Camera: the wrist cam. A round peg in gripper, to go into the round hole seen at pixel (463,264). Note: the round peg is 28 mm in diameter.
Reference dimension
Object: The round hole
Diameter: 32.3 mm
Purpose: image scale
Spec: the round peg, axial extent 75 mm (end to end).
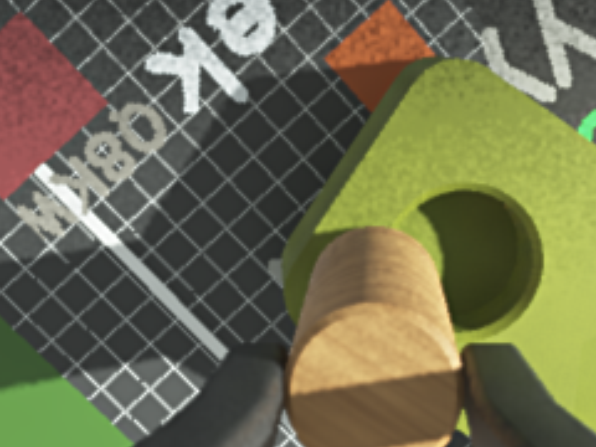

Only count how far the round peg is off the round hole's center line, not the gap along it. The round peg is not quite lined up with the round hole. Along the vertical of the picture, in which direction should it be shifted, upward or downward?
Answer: Upward
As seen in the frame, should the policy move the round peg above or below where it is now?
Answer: Above
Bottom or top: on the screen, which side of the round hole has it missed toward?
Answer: bottom
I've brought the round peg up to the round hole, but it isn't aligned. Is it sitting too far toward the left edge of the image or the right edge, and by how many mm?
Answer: The left edge, 19.7 mm
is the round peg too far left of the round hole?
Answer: yes
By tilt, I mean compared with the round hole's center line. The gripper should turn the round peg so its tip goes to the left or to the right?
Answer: So the tip goes to the left.
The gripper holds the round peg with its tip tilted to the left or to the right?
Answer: The tip is tilted to the right.
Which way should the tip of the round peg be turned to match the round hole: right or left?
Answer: Left
